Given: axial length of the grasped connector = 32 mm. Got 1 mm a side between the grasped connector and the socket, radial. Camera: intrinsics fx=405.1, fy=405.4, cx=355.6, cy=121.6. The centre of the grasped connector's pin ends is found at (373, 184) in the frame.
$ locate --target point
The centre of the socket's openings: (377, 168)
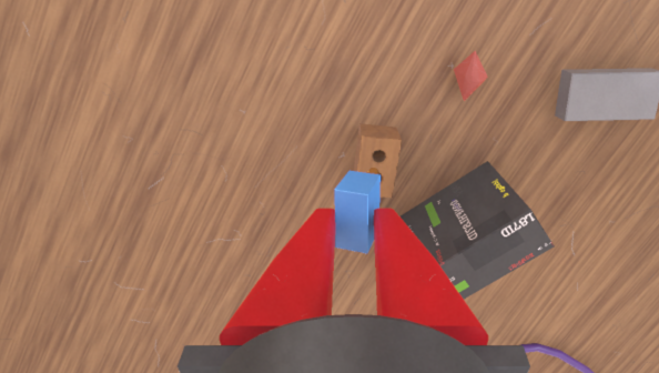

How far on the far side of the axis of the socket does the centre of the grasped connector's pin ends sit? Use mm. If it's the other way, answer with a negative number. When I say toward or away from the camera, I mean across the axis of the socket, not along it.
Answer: -2.0

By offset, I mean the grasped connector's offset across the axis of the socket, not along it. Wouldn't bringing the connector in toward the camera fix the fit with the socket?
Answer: No

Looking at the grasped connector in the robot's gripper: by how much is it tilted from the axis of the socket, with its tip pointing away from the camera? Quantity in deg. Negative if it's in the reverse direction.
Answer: +4

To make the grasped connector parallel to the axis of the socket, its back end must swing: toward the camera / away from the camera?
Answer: away

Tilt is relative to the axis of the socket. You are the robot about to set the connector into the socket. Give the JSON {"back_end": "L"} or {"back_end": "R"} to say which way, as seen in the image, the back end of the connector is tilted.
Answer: {"back_end": "L"}

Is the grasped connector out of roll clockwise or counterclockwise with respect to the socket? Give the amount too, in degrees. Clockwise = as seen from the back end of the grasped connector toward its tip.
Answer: counterclockwise, 7°

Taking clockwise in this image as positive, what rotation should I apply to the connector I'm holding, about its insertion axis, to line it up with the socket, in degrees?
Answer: +7°

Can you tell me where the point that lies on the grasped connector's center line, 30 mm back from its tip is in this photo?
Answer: (352, 219)

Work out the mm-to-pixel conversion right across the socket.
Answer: 2.0

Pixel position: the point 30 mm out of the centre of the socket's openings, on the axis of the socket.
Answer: (384, 197)

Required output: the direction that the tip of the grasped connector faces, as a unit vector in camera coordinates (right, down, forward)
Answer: [0.30, -0.29, 0.91]

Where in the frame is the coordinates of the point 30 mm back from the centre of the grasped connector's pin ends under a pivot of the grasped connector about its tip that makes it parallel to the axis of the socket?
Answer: (381, 221)

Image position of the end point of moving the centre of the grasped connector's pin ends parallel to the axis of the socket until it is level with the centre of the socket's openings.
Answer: (370, 166)
